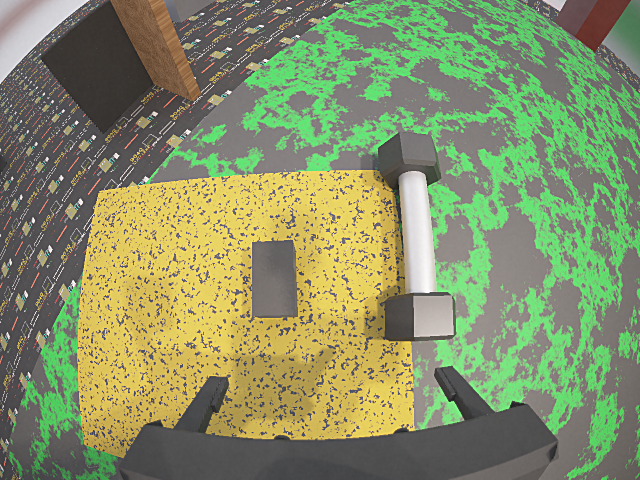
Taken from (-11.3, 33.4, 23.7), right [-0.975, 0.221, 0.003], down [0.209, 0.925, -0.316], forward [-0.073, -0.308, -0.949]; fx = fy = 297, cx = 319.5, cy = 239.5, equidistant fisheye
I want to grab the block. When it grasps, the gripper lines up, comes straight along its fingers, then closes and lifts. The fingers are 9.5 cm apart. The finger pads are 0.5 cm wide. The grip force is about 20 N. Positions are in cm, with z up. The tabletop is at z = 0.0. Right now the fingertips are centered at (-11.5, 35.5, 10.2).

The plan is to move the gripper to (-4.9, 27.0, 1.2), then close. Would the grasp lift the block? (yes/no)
no
